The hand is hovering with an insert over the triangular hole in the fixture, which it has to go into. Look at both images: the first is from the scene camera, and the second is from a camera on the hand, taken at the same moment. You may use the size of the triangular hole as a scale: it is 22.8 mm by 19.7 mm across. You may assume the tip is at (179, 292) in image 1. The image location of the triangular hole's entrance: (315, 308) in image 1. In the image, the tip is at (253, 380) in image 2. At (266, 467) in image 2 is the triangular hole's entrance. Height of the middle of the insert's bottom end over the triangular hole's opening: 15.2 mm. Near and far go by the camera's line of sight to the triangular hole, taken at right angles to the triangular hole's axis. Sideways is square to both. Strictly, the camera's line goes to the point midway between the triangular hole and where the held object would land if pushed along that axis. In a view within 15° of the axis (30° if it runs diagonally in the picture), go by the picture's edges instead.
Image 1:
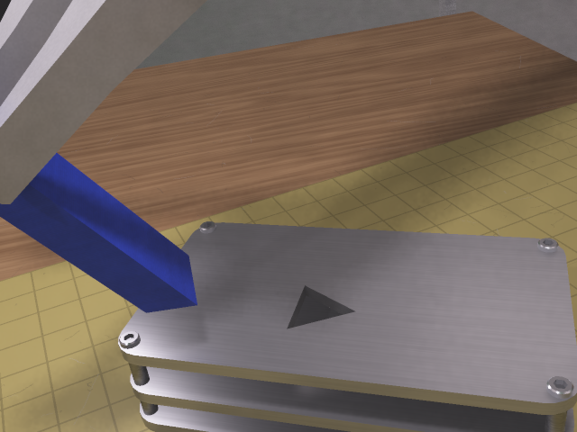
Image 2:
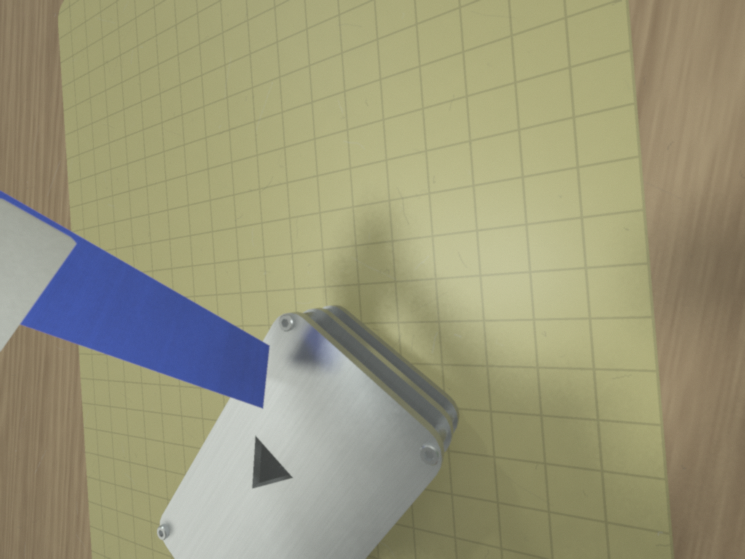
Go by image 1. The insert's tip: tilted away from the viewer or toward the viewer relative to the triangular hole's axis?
Away
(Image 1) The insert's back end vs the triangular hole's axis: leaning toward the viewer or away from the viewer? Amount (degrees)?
Toward, 12°
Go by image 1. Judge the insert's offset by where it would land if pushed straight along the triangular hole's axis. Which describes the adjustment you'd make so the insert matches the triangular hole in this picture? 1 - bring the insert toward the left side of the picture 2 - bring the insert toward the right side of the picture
2
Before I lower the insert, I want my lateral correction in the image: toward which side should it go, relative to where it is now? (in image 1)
The right.
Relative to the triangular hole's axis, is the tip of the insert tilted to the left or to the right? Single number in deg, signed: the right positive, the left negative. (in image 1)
31
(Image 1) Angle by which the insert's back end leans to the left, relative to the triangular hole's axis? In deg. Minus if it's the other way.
31
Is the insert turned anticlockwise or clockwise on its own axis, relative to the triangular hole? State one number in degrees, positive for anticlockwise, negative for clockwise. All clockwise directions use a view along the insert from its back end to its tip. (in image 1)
-35
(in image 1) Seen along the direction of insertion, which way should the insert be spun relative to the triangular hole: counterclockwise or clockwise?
It should be spun counterclockwise.
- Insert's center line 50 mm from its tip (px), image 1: (52, 201)
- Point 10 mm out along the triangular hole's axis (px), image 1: (312, 283)
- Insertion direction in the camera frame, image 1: [0.11, 0.86, 0.50]
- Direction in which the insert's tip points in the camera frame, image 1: [0.57, 0.55, 0.61]
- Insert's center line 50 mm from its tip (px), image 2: (110, 319)
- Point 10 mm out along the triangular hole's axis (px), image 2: (247, 481)
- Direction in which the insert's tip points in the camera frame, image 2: [0.41, 0.52, 0.75]
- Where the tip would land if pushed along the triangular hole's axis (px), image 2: (282, 369)
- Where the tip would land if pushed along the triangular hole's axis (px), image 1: (188, 330)
